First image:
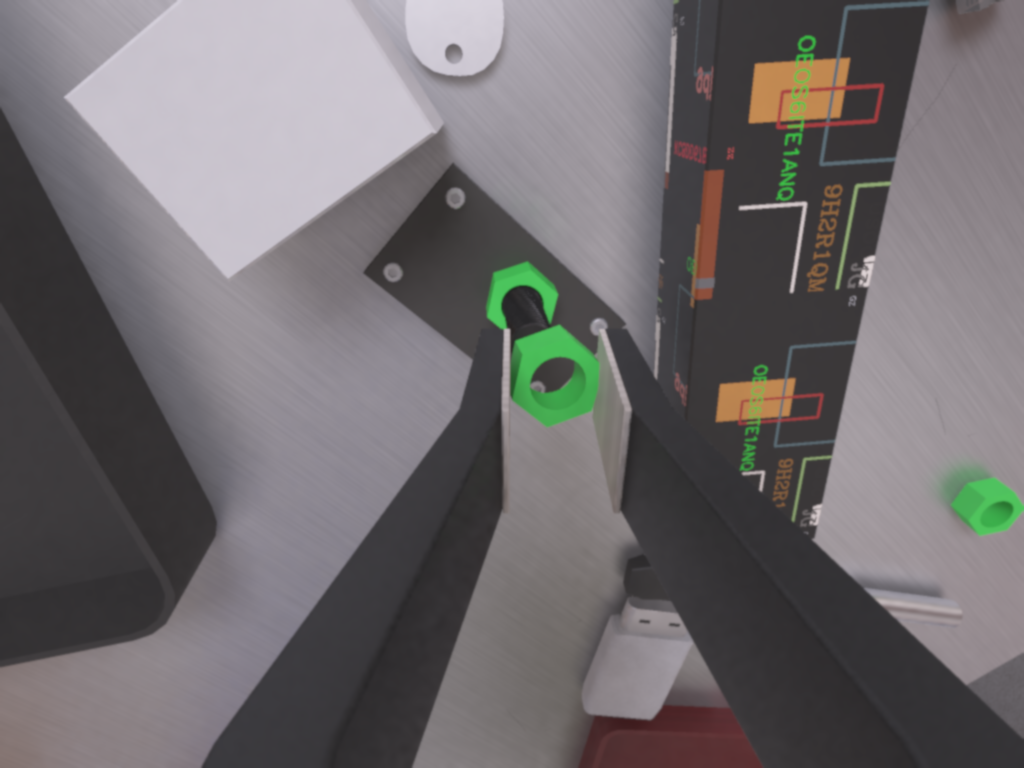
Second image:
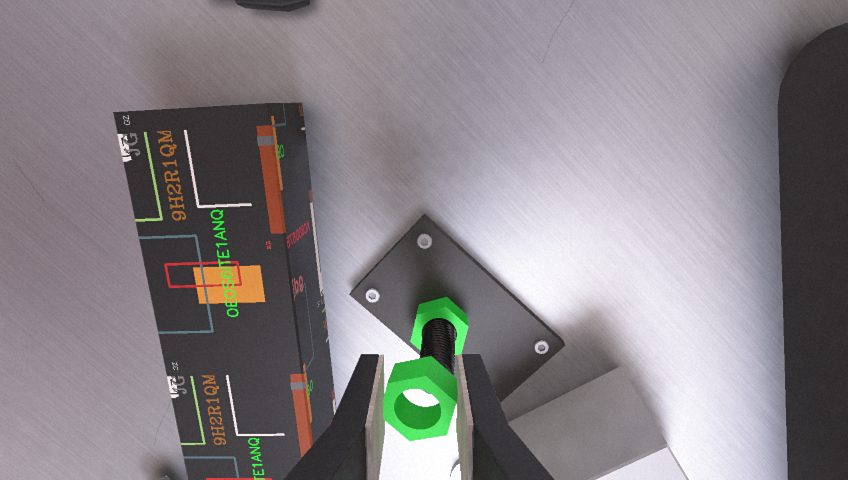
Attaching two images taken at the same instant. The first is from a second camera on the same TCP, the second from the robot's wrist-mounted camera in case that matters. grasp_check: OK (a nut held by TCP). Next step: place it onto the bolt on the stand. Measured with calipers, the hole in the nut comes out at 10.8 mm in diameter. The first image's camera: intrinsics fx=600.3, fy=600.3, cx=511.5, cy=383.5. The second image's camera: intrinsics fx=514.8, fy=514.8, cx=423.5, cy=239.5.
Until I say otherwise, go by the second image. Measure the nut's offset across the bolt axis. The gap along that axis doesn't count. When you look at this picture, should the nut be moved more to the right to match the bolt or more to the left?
right

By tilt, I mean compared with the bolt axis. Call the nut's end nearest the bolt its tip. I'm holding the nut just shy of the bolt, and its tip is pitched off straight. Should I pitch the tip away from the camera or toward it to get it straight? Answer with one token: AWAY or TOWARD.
AWAY

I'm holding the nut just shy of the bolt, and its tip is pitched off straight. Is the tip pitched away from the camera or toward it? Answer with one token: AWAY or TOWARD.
TOWARD

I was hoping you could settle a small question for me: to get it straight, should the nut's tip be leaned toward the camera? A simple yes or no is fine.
No

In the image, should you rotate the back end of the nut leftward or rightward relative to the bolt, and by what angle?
Rightward, 5°

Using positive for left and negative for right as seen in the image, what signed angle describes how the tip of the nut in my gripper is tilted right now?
-5°

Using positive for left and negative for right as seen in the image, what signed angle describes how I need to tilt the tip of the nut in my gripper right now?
5°

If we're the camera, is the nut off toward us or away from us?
toward us
